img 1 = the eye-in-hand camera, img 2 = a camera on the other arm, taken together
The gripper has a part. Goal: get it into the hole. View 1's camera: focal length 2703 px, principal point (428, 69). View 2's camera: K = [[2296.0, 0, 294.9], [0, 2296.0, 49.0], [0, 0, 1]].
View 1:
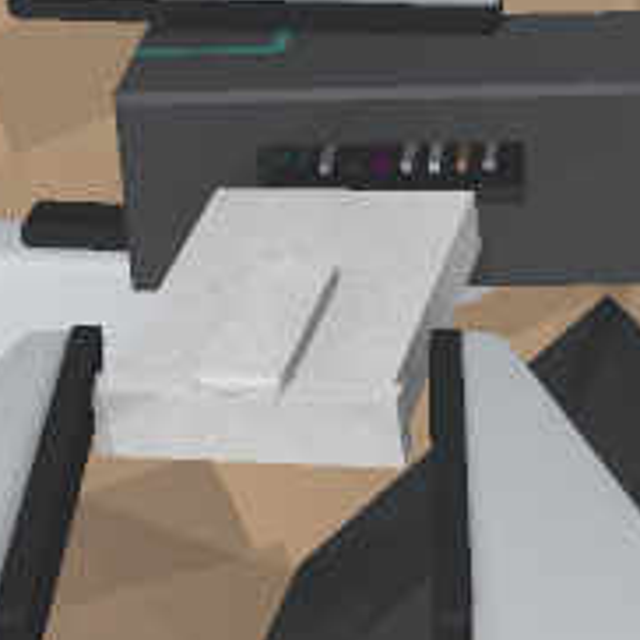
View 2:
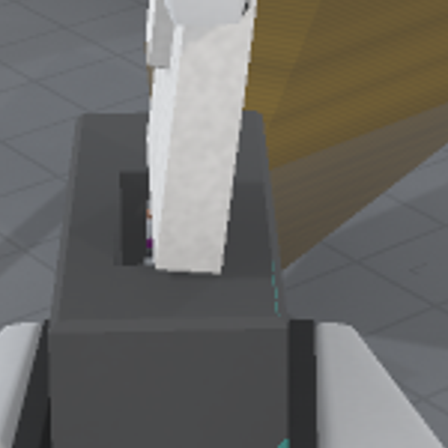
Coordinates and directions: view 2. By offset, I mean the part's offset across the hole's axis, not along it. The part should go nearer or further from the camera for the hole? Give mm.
Further, 3.0 mm.

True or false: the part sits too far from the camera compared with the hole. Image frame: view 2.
False

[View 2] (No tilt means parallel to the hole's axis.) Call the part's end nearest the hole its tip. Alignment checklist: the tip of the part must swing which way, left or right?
right

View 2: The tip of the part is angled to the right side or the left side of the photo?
It is angled to the left side.

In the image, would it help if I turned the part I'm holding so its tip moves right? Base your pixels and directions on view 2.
Yes

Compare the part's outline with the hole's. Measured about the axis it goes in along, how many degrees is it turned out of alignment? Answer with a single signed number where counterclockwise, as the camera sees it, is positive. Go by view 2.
+3 degrees

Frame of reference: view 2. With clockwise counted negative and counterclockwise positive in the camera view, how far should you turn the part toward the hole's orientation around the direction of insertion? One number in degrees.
-3°

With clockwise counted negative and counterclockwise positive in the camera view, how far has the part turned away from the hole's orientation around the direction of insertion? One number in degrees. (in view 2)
+3°

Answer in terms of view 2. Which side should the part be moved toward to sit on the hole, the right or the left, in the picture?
left

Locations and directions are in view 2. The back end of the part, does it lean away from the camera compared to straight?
No

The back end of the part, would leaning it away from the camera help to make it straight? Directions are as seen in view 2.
Yes

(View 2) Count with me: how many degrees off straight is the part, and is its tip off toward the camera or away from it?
9 degrees, away from the camera.

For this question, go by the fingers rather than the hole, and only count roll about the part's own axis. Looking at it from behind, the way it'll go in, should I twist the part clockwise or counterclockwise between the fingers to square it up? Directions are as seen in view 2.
clockwise

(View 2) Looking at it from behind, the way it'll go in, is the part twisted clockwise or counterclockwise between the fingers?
counterclockwise
